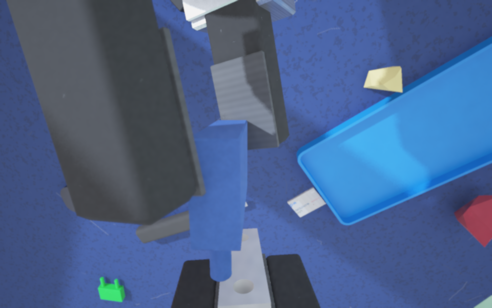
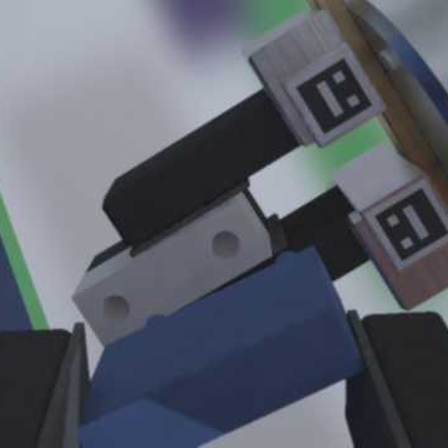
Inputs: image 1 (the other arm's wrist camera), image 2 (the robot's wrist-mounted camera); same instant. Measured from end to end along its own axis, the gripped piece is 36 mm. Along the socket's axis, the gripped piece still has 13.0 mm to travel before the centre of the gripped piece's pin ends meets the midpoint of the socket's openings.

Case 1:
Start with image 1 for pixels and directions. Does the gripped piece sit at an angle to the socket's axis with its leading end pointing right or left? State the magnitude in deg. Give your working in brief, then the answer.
Leading end at (227, 243)
30 mm back along its center line: (225, 147)
If it were straight, that would be at (221, 147)
The difference has a component of 4.1 px right
At about 3.51 px/mm, that's 4.1 / 3.51 = 1.2 mm
Its tail end leans asin(1.2 / 30) = 2° that way, so its leading end points left
Answer: 2° left
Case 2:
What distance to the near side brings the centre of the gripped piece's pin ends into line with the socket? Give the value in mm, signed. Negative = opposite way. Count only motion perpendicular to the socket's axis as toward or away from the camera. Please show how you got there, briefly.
Image 1: leading end at (227, 243), socket at (242, 258)
Image 2: leading end at (223, 294), socket at (170, 277)
Let g be the gap along the axis, d the offset away from image 1's camera, and s the offset to the right in image 1
s ≈ -4.6 mm
In image 1 it looks 4.5 mm out along the axis: 0.84 g + 0.54 d + 0.01 s = 4.5
In image 2 it looks 11.3 mm across the axis (right is positive): -0.67 d - 0.74 s = 11.3
Solving: g = 13.0 mm, d = -11.8 mm
Answer: -11.8
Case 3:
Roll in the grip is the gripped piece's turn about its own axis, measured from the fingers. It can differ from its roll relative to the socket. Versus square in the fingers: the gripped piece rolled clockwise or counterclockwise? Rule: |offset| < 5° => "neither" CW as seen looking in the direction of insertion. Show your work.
Across its leading end, its midline runs from (219, 243) to (235, 243)
Square in the fingers, that would run from (220, 241) to (234, 245)
So it's rolled about 25° counterclockwise
Answer: counterclockwise
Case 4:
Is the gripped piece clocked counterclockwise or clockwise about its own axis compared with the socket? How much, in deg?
5° clockwise
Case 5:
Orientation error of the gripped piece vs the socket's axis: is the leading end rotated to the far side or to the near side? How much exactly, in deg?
2° to the far side
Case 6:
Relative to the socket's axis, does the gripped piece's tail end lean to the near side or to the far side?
near side
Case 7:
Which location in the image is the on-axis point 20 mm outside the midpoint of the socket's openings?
(239, 206)
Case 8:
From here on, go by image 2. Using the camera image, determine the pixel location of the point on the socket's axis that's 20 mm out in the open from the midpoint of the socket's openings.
(158, 323)
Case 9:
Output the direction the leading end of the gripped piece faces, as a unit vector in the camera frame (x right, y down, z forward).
[0.03, -0.07, 1.00]
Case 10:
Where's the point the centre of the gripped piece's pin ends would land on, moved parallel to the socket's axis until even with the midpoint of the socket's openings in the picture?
(225, 267)
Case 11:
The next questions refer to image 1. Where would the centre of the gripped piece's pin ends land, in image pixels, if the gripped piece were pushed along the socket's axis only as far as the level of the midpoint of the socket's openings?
(229, 280)
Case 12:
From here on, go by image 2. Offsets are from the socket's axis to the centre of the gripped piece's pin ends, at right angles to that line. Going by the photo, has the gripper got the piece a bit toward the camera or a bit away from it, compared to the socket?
A bit toward the camera, 4.6 mm.
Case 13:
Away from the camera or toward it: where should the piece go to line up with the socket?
Away from it
